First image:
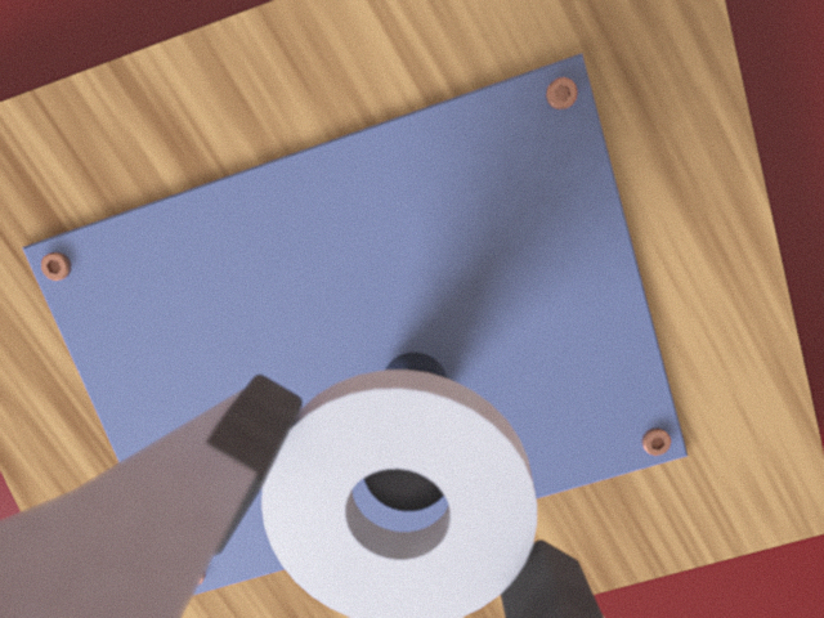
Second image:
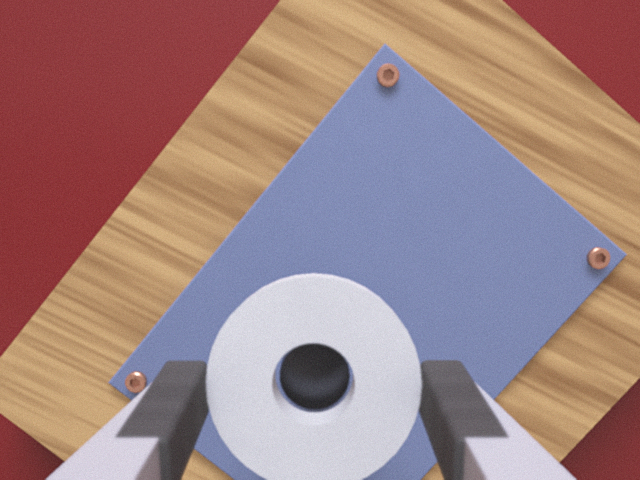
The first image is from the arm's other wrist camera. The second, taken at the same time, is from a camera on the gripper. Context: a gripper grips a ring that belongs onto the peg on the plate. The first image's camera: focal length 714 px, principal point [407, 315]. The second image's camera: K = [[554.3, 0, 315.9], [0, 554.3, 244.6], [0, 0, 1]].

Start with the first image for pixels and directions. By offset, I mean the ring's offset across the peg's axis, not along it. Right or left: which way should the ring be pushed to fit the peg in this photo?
It should be pushed to the right.
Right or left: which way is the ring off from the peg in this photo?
It's off to the left.
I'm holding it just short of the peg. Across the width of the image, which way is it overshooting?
To the left.
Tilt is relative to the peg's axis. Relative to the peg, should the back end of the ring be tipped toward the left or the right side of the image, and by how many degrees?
Toward the right side, 2 degrees
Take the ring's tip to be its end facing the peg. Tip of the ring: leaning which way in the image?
Right
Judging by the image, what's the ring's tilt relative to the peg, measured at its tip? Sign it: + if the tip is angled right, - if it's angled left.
2°
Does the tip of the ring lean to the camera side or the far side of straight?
It leans to the camera side, by 5°.
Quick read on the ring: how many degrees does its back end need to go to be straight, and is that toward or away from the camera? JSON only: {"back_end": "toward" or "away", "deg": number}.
{"back_end": "toward", "deg": 5}
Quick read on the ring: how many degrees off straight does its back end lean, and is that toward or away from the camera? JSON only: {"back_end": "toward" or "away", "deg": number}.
{"back_end": "away", "deg": 5}
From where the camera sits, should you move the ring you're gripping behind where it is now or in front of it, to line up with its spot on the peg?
In front
